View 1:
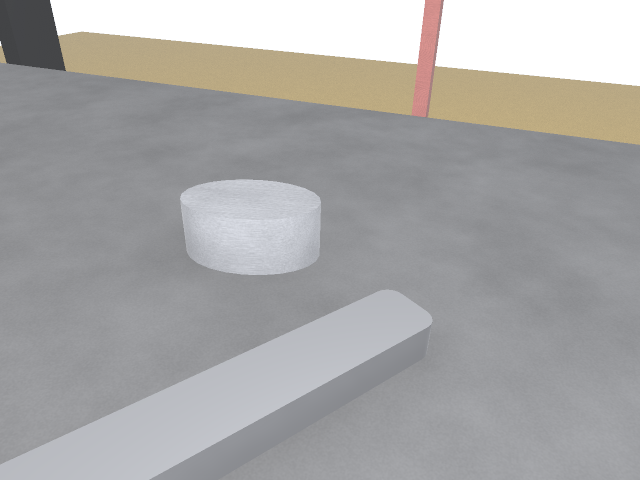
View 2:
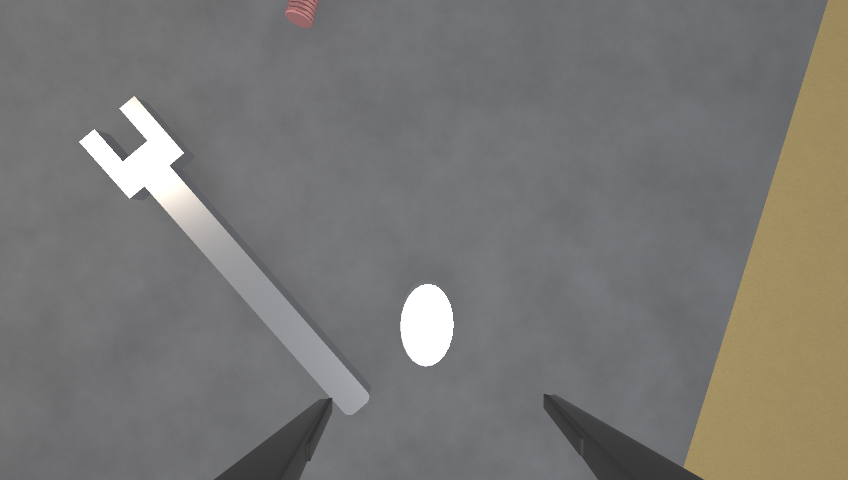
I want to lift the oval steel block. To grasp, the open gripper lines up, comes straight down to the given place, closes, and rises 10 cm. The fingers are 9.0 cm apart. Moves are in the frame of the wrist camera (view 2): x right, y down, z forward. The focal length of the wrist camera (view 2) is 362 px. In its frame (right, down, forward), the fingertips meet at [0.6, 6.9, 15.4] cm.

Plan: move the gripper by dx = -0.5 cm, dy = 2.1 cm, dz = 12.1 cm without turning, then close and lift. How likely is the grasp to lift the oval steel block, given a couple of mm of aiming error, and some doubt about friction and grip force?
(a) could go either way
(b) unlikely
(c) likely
b

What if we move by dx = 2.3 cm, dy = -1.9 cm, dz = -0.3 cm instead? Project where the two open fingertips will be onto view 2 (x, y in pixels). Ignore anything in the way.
[385, 363] and [599, 359]

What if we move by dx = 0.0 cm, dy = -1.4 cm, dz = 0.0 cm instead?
[332, 372] and [543, 369]

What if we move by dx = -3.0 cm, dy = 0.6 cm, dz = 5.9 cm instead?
[307, 368] and [460, 365]

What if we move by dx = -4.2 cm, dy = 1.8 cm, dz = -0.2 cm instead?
[231, 451] and [446, 446]

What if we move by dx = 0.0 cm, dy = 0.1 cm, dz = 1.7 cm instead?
[341, 390] and [531, 387]

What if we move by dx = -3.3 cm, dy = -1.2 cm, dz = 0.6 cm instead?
[260, 371] and [465, 368]

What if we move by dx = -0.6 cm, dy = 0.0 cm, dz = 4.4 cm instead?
[342, 367] and [506, 365]

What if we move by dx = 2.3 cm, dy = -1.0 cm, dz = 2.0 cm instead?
[391, 364] and [576, 361]
